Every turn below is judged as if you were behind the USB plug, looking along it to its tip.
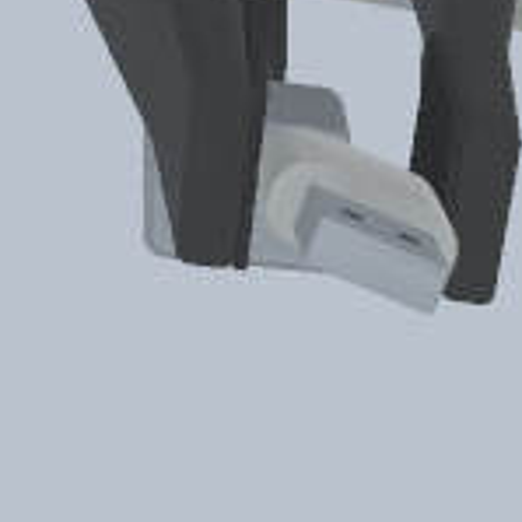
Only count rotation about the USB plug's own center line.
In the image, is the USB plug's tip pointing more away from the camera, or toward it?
Toward
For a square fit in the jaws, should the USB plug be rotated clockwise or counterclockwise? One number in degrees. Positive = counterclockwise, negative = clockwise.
-15
